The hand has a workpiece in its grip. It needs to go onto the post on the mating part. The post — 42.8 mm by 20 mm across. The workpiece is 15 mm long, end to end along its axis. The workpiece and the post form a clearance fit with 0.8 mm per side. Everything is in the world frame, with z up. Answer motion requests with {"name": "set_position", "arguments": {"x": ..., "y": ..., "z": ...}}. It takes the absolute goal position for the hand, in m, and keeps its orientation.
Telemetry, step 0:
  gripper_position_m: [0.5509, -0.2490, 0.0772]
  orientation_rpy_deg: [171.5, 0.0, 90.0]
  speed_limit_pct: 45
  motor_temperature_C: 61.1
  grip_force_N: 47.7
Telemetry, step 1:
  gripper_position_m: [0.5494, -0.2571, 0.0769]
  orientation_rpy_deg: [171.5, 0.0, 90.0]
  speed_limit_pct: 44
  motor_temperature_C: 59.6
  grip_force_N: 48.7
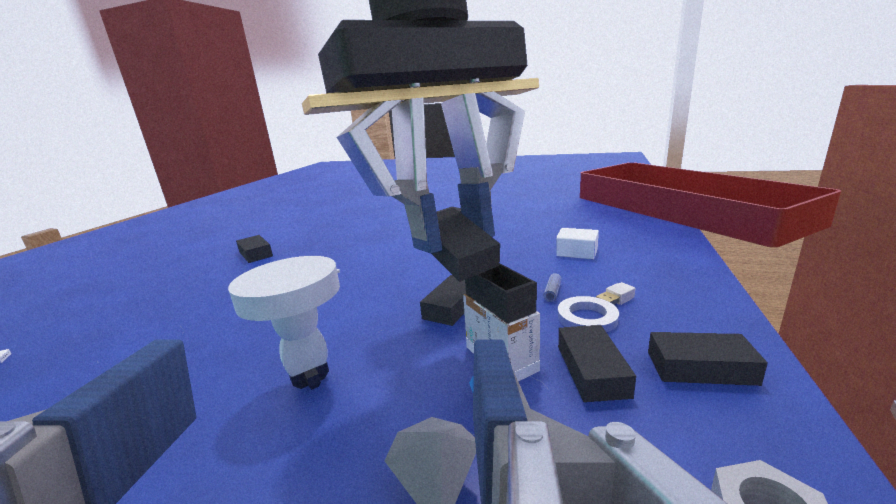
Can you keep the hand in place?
{"name": "set_position", "arguments": {"x": 0.5494, "y": -0.2571, "z": 0.0769}}
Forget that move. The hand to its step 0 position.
{"name": "set_position", "arguments": {"x": 0.5509, "y": -0.2490, "z": 0.0772}}
